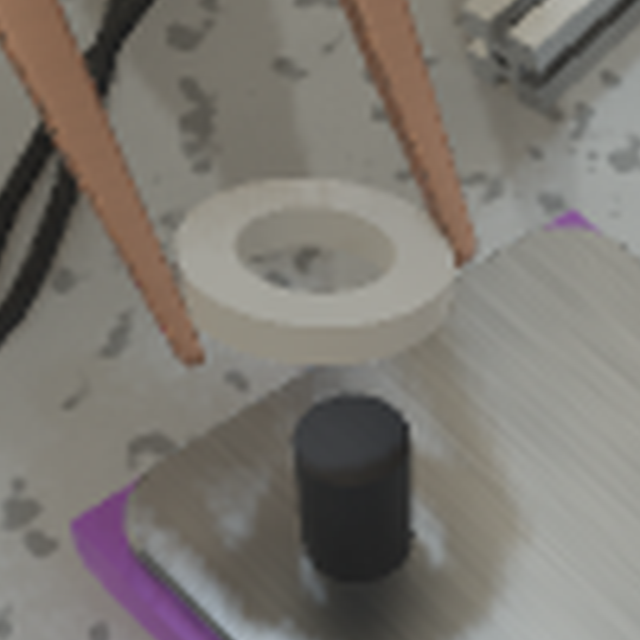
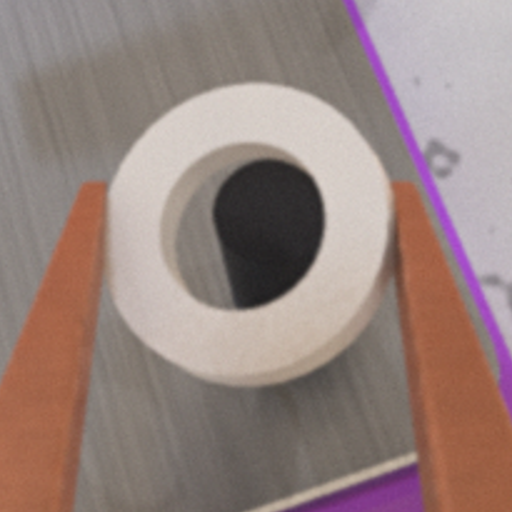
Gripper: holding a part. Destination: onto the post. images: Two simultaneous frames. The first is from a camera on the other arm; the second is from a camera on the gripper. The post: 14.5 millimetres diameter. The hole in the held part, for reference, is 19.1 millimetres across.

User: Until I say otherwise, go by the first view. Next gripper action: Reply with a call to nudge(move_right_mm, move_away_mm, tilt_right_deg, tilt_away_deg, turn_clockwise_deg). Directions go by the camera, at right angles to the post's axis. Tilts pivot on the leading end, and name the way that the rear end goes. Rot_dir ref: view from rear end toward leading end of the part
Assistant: nudge(3.2, -11.5, -6, -14, 0)
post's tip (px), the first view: (351, 439)
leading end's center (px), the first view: (313, 288)
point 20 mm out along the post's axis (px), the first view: (344, 332)
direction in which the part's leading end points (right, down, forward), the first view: [-0.17, 0.81, 0.57]
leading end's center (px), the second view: (255, 238)
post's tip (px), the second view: (271, 209)
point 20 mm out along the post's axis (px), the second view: (254, 126)
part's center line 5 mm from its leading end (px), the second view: (243, 226)
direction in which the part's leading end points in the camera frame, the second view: [0.27, 0.43, 0.86]
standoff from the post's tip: 15.4 mm
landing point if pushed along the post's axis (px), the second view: (268, 299)
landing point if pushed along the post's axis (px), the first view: (320, 370)

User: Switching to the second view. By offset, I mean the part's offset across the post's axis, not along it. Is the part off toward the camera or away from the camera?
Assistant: toward the camera

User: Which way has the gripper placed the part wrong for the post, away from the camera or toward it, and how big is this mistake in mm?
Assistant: Toward the camera, 11.6 mm.
